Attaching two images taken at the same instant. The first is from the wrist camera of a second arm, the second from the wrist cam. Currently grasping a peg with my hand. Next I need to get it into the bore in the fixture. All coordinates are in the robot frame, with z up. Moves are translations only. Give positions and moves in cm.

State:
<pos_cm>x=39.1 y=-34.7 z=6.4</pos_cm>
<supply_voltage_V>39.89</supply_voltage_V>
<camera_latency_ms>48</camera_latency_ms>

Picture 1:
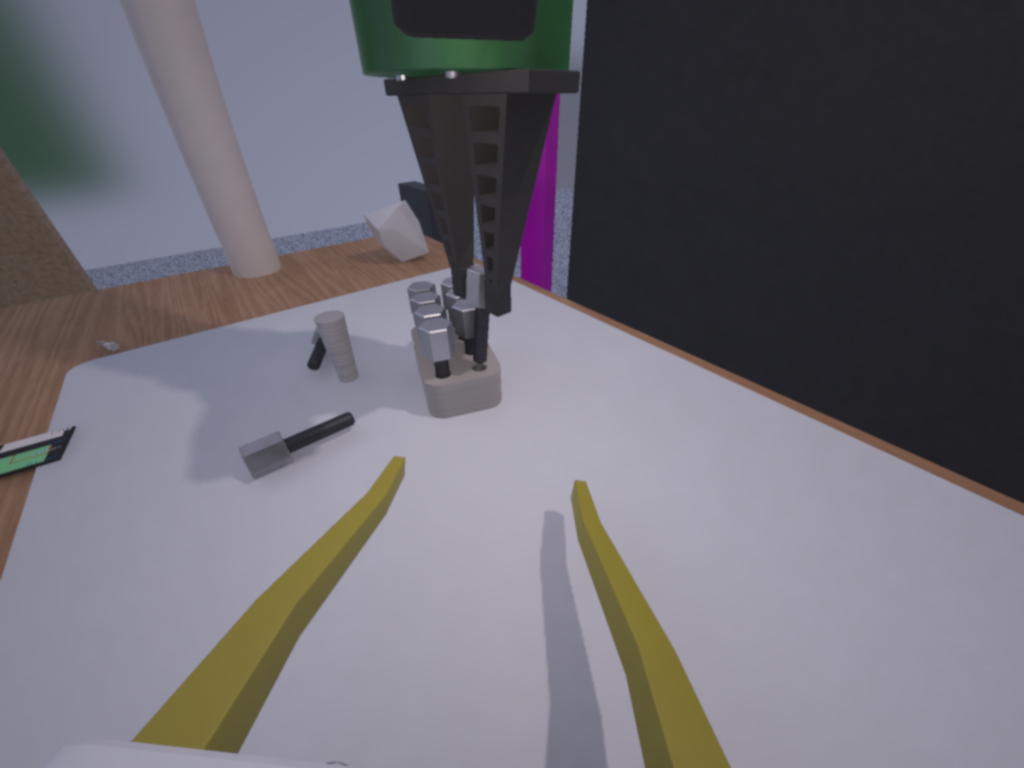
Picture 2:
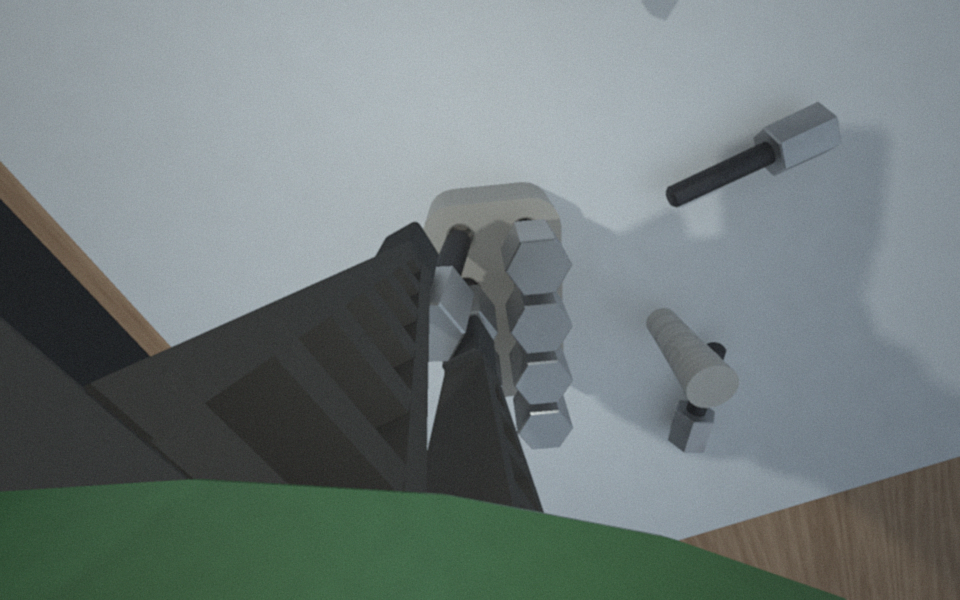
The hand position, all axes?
x=39.1 y=-34.7 z=6.4
